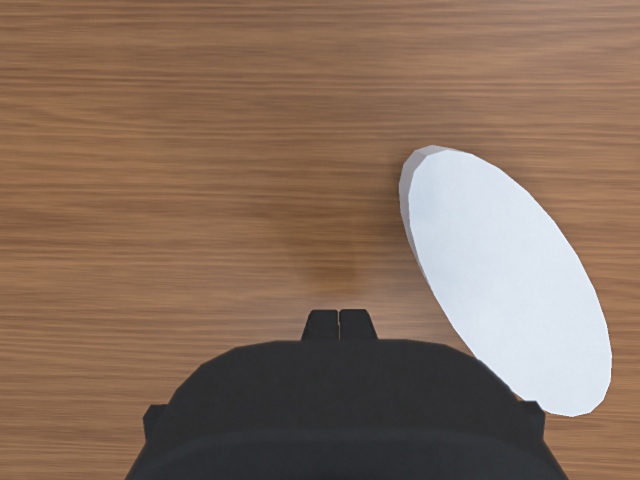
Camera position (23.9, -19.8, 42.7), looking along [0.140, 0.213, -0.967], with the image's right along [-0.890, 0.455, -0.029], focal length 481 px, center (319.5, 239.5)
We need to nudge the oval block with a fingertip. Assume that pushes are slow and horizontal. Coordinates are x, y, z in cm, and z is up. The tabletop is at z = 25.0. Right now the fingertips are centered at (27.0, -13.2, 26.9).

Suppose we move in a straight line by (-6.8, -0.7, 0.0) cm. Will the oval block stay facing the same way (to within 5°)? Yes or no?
No
